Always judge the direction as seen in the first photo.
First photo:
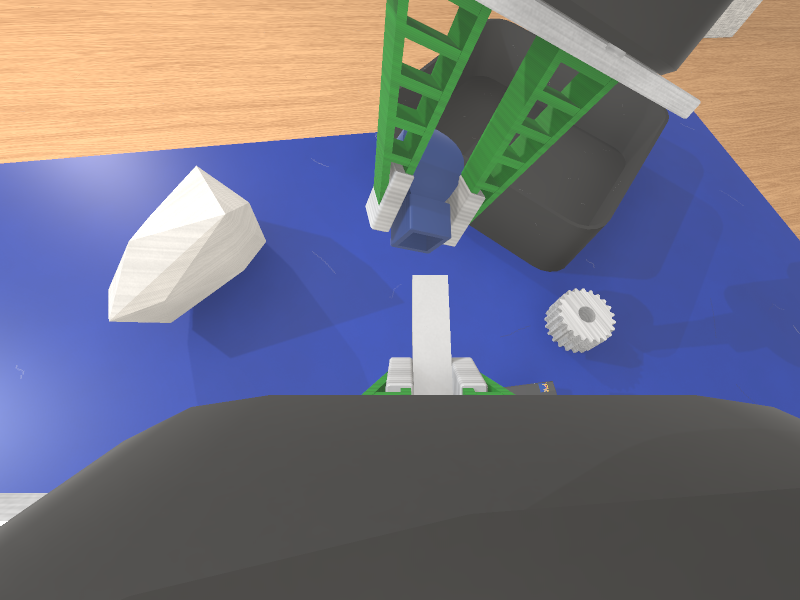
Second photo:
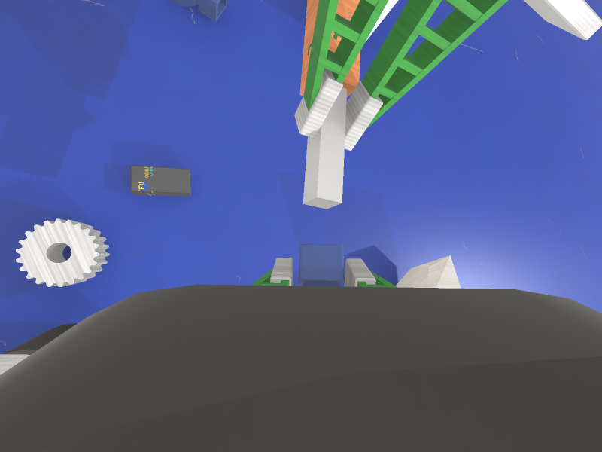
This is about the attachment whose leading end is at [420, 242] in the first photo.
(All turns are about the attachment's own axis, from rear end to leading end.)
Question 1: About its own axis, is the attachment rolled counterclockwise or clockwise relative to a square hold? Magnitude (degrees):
0°
